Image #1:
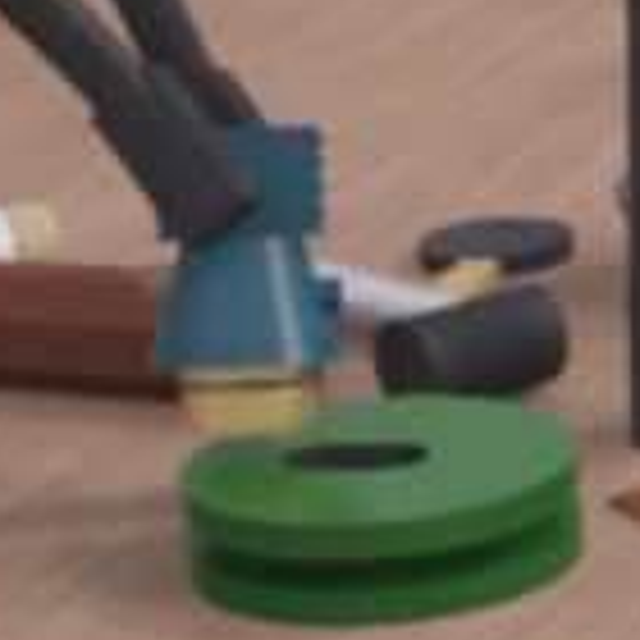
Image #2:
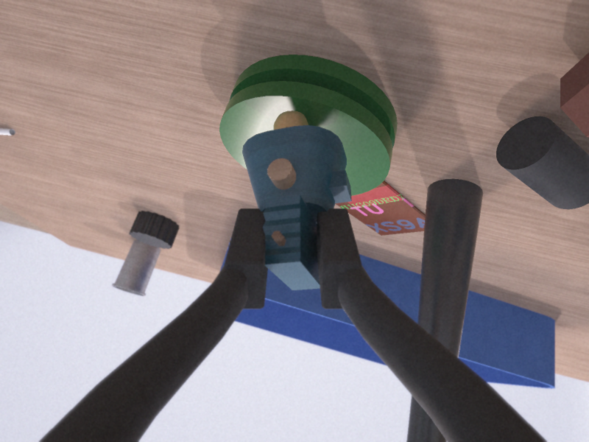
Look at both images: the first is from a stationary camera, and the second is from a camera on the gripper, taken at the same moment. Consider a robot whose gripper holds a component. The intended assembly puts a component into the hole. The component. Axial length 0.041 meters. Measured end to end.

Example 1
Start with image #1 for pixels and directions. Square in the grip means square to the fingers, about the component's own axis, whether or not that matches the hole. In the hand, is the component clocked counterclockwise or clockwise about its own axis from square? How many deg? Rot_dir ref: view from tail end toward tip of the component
16° counterclockwise

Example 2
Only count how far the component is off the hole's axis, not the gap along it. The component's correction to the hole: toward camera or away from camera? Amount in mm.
Toward camera, 4.6 mm.

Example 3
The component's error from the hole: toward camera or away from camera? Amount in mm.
Away from camera, 4.6 mm.

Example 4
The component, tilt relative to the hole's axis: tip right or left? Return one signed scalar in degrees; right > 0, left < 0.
-3

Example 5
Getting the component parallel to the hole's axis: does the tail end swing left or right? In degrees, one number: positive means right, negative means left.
-3

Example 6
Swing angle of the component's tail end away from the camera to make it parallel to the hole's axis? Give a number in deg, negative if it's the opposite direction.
-14

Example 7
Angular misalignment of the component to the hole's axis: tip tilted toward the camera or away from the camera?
Toward

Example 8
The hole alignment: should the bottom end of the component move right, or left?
Right

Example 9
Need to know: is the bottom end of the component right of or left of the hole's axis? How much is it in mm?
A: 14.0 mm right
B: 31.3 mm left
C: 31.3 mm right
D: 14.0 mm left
D

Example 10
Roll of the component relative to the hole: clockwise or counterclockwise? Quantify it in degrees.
9° counterclockwise

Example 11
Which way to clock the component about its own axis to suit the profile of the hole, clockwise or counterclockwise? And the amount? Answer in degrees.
9° clockwise
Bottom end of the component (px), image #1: [249, 433]
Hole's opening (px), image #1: [355, 456]
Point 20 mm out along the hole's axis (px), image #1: [341, 314]
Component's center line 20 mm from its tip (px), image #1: [243, 286]
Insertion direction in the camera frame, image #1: [0.10, 0.93, 0.35]
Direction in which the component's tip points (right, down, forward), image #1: [0.04, 0.99, 0.12]
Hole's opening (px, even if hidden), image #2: [302, 149]
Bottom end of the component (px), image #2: [295, 129]
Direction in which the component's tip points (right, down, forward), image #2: [0.00, -0.90, 0.43]
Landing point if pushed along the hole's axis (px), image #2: [298, 120]
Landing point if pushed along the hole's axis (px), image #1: [251, 456]

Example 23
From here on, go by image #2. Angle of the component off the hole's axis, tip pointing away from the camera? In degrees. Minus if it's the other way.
5

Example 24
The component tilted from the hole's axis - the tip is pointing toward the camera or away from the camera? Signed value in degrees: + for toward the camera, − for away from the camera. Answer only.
-5
